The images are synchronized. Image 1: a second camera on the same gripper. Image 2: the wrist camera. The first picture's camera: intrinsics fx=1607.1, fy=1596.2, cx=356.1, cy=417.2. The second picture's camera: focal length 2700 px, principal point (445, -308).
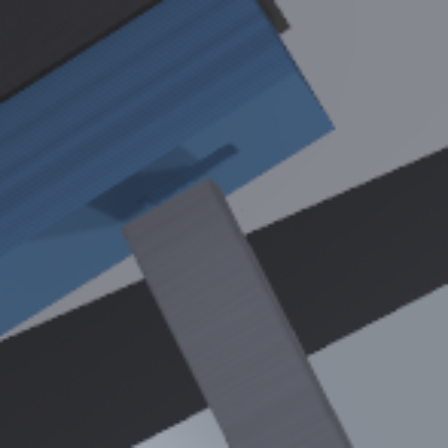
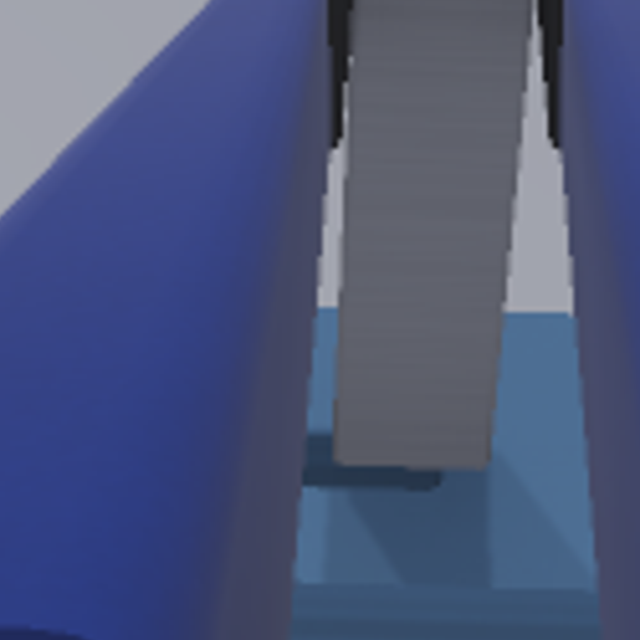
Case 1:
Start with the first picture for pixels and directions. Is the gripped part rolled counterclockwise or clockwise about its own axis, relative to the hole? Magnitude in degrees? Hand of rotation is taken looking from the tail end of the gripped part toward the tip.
Counterclockwise, 2 deg

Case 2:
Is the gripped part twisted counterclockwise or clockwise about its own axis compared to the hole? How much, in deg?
Counterclockwise, 2 deg

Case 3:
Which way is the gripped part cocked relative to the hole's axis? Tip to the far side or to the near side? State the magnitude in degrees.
Far side, 3 deg

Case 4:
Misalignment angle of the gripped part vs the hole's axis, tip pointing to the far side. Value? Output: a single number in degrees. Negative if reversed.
3

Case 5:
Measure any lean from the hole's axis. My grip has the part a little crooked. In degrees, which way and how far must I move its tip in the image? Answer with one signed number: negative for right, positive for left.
3°

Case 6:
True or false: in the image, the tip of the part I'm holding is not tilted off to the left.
True

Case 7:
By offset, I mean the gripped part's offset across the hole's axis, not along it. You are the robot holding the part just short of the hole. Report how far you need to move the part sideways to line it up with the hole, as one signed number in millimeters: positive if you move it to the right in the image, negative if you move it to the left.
+4 mm
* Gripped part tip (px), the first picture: (170, 207)
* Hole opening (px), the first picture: (189, 176)
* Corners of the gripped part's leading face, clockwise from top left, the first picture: (118, 228), (208, 177), (221, 187), (133, 237)
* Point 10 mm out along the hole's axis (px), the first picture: (229, 243)
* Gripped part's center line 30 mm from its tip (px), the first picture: (276, 416)
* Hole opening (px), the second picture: (360, 458)
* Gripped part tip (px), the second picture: (411, 439)
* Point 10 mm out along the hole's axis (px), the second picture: (358, 372)
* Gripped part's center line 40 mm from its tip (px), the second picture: (436, 83)
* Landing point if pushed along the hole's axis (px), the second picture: (411, 456)
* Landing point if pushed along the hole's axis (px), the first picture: (162, 194)

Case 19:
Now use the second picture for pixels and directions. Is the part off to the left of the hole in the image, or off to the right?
It's off to the right.

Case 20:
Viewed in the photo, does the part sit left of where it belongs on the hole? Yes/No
No
